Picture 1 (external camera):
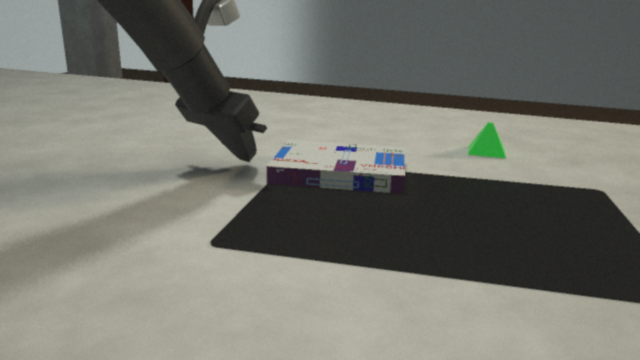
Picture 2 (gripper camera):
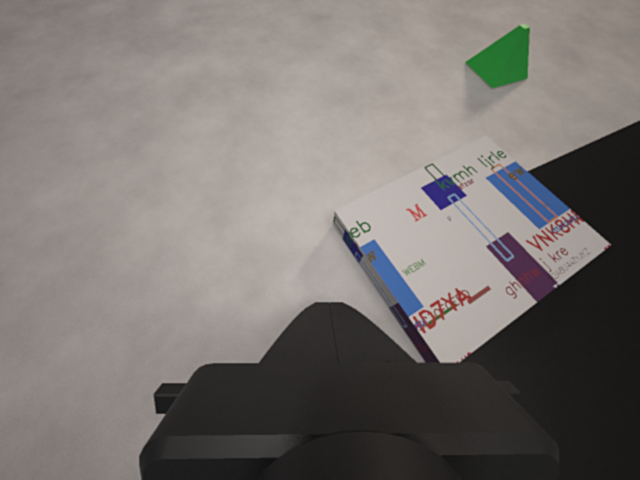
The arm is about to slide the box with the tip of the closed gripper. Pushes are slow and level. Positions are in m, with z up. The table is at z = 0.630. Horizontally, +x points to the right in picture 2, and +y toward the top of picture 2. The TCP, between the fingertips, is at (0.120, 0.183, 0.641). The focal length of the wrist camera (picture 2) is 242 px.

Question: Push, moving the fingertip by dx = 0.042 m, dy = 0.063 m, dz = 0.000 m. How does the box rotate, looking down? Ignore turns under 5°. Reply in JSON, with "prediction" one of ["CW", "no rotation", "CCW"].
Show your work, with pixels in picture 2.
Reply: The push goes from (328, 312) to (383, 224).
In picture 2, it goes mostly up.
The center of mass is at (462, 233).
The push's line passes left of the center of mass.
Pushing up, left of the center of mass, turns it clockwise.
Answer: {"prediction": "CW"}

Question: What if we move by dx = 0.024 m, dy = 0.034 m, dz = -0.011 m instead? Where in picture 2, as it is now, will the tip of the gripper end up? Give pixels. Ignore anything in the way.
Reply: (359, 266)

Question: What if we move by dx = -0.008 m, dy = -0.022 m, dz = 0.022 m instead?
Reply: (316, 350)

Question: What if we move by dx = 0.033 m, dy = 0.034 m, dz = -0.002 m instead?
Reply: (374, 262)
